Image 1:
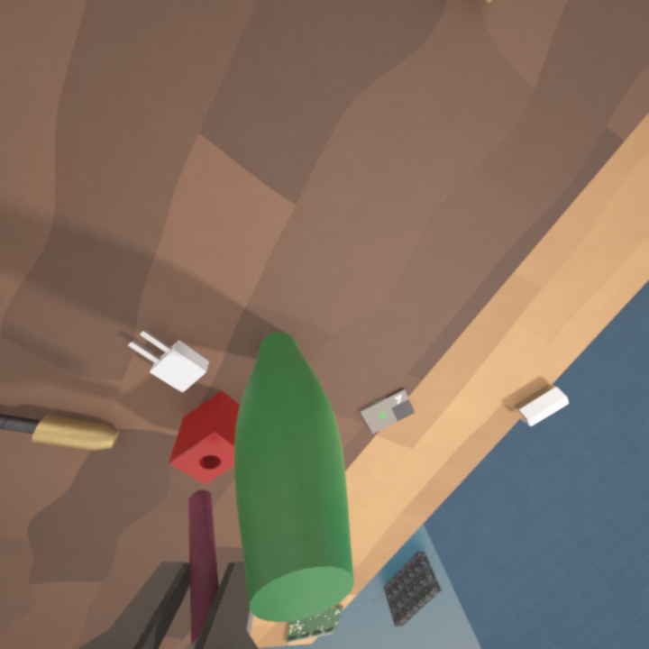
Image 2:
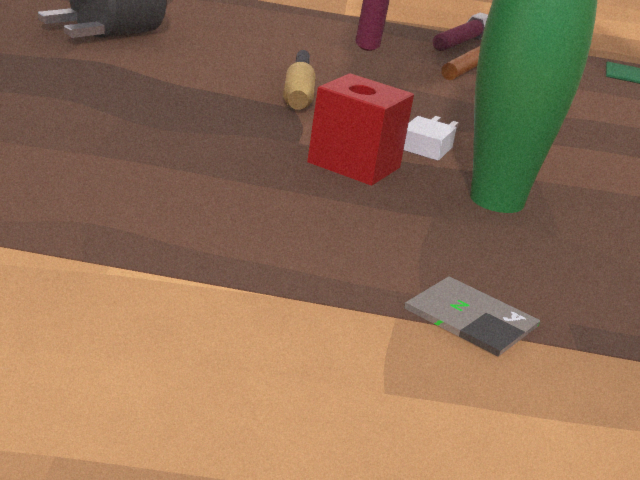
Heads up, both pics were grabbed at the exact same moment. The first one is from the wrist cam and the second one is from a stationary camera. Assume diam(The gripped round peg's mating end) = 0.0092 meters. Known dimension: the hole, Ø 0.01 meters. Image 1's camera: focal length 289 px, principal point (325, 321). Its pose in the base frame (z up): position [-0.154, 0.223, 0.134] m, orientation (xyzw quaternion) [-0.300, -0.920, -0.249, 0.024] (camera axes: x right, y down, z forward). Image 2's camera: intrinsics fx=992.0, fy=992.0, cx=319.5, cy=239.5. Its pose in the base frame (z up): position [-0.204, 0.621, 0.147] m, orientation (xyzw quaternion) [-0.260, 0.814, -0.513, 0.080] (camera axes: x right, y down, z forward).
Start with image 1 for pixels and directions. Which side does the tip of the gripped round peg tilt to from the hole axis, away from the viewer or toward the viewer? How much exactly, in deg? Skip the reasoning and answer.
toward, 1.6°
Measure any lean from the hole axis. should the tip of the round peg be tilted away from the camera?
yes
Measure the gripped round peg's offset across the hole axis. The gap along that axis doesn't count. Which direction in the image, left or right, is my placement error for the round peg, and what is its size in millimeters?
Left, 2 mm
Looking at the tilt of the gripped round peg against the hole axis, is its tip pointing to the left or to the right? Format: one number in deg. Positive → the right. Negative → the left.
-12.7
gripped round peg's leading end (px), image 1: (199, 494)
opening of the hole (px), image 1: (209, 462)
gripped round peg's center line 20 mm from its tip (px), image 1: (202, 544)
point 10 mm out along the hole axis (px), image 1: (206, 481)
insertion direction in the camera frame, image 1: [-0.19, -0.44, 0.88]
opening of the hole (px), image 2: (362, 89)
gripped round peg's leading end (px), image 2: (367, 46)
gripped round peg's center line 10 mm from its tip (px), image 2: (372, 21)
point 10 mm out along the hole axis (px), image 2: (366, 63)
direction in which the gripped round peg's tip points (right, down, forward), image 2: [-0.14, 0.75, 0.64]
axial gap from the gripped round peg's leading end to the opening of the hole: 16 mm
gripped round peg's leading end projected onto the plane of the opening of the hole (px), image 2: (360, 87)
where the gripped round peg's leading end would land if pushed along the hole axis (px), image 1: (205, 463)
